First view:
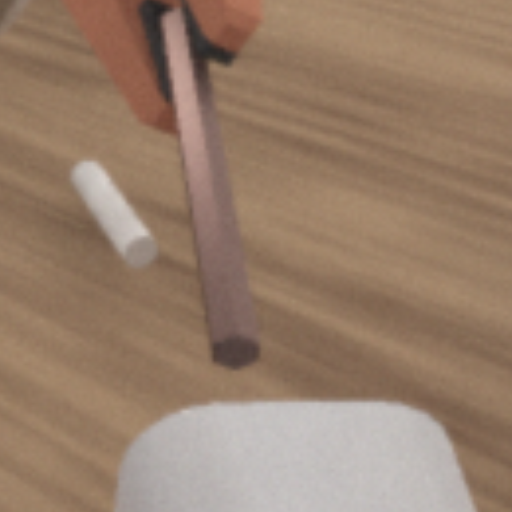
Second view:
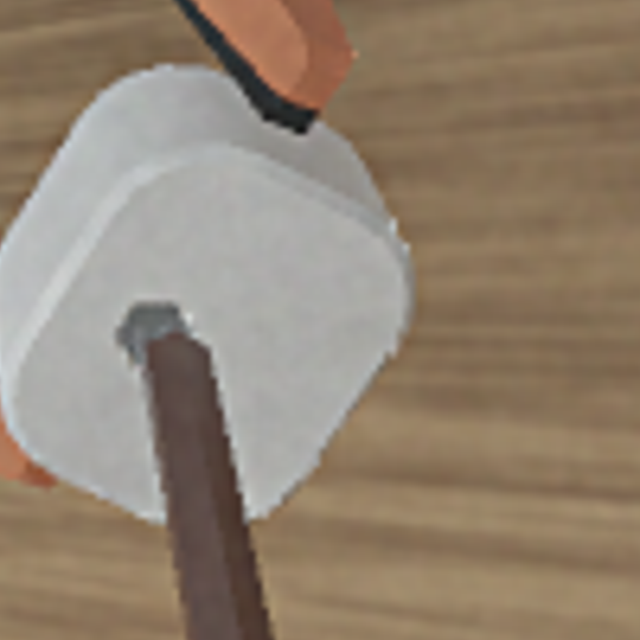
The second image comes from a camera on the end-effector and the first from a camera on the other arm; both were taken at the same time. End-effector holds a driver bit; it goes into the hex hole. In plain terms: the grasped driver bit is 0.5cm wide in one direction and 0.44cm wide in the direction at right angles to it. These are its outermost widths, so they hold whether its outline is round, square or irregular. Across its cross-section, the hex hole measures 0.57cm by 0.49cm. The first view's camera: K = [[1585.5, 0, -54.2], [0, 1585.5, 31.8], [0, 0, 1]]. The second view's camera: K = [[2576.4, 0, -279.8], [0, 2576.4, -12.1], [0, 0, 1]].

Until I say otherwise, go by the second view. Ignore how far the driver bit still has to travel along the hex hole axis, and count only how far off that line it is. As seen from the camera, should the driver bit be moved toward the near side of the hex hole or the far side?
far

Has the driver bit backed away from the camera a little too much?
No

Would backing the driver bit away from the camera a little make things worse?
No

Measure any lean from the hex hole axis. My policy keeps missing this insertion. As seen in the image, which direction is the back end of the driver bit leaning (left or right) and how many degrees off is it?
Left, 3 degrees
